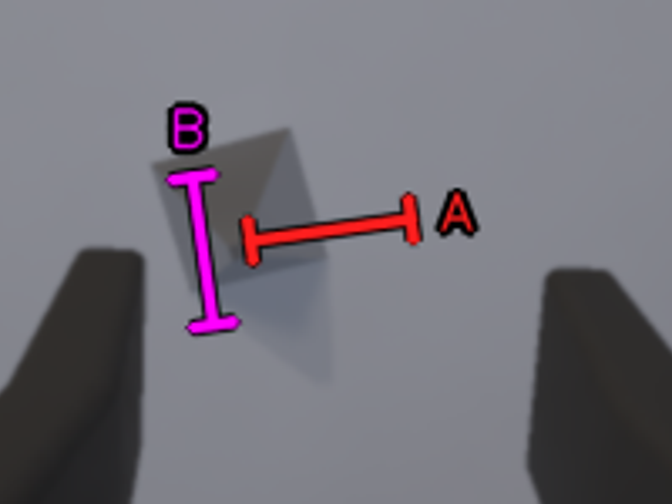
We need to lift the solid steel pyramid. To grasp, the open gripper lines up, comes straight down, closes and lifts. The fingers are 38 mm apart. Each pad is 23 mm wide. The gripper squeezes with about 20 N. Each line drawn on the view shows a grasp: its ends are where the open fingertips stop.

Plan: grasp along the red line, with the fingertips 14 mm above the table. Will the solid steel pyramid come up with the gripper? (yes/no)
no
